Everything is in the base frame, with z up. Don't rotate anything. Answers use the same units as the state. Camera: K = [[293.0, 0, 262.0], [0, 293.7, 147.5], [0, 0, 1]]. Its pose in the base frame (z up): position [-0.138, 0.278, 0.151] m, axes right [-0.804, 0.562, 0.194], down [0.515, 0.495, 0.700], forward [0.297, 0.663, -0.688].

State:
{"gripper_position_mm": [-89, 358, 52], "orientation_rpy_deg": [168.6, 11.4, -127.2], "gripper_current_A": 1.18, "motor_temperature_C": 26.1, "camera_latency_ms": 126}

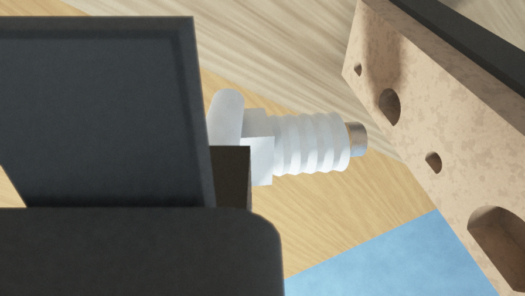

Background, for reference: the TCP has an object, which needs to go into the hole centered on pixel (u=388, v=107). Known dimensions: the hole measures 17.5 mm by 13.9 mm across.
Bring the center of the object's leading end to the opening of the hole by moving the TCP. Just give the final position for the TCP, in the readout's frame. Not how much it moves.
[-107, 354, 48]
